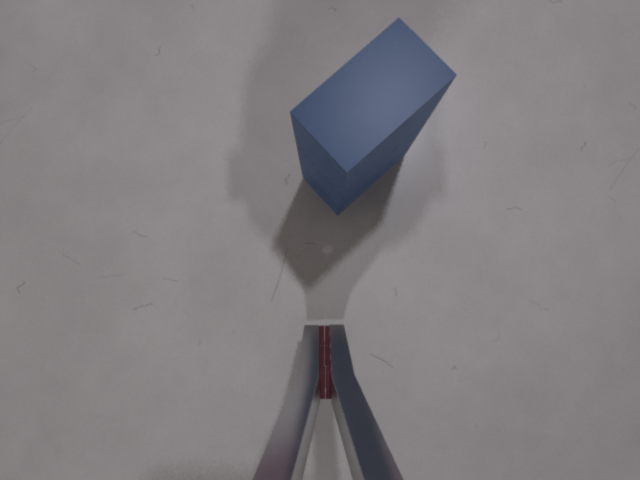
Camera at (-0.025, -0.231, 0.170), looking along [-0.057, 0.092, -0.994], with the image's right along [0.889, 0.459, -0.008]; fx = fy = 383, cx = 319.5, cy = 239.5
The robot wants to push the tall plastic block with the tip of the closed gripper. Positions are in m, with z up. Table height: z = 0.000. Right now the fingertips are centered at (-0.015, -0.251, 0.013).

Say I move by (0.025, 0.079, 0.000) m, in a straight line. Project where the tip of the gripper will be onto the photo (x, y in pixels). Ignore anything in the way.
(465, 193)

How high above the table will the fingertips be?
0.013 m

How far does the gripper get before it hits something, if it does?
All the way

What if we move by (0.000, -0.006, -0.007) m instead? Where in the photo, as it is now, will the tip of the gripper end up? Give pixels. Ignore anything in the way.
(317, 349)
